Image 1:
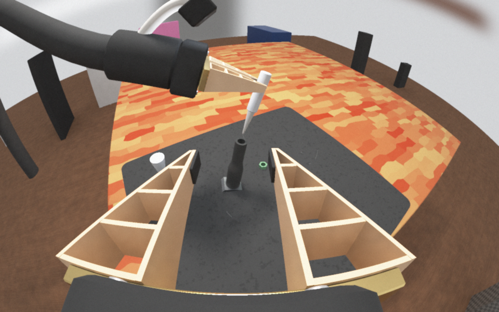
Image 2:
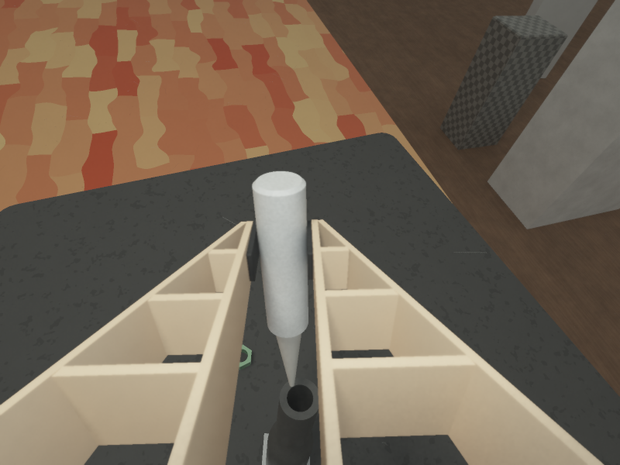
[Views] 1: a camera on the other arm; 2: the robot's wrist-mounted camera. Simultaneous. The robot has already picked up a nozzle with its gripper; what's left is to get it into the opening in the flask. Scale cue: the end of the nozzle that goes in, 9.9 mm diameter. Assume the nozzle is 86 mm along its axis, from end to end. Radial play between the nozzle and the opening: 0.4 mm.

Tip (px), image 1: [243, 133]
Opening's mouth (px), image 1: [241, 141]
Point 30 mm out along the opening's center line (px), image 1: [245, 122]
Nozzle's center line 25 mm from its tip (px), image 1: [249, 116]
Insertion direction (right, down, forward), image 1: [-0.19, 0.73, 0.65]
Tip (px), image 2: [291, 384]
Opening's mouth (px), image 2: [300, 397]
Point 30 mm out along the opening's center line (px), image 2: [307, 362]
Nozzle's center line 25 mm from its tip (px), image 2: [289, 341]
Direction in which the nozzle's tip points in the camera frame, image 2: [0.01, 0.84, 0.55]
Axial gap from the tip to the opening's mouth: 10.1 mm
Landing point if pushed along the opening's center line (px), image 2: [290, 395]
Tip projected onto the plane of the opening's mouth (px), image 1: [241, 139]
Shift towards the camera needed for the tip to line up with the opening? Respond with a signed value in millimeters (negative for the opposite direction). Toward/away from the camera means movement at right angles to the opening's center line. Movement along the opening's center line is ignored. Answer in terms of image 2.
+0.2
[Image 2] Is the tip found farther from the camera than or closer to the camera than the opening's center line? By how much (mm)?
0.2 mm farther
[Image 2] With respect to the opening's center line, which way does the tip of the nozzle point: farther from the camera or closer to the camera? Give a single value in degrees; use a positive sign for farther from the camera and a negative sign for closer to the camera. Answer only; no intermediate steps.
-9
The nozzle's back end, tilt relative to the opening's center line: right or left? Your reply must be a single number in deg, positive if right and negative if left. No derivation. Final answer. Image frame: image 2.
-8
